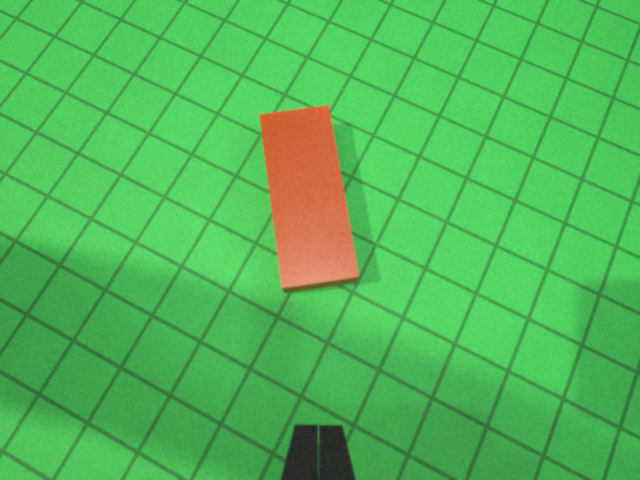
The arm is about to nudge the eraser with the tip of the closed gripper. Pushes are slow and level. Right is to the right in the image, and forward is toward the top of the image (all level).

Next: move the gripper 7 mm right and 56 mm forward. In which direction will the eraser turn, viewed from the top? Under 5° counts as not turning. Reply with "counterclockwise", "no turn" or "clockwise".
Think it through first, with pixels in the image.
The push goes from (318, 441) to (341, 242).
In the image, it goes mostly up.
The center of mass is at (307, 198).
The push's line passes right of the center of mass.
Pushing up, right of the center of mass, turns it counterclockwise.
Answer: counterclockwise
